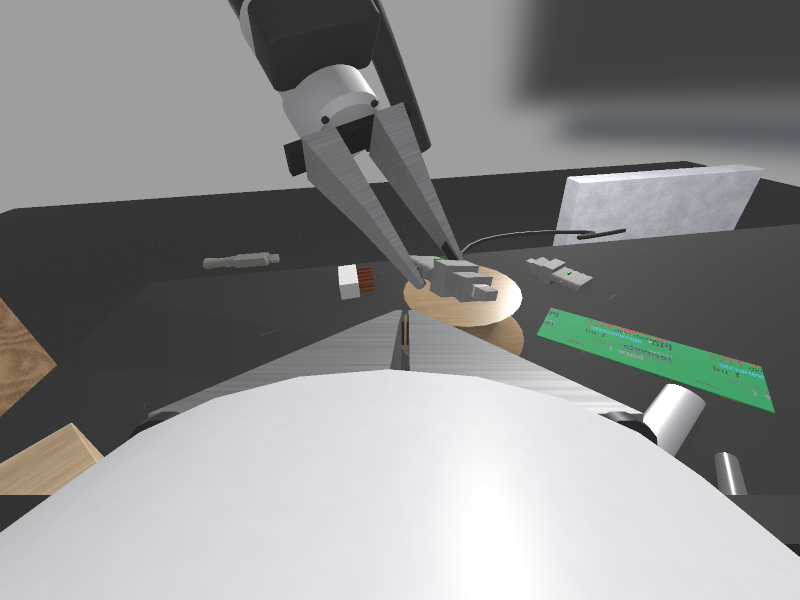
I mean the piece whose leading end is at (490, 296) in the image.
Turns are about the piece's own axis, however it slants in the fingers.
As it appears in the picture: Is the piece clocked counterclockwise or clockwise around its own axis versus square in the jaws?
Clockwise
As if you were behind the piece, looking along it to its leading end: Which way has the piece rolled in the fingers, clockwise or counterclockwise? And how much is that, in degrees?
Counterclockwise, 28°
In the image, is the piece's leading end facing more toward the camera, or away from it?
Toward
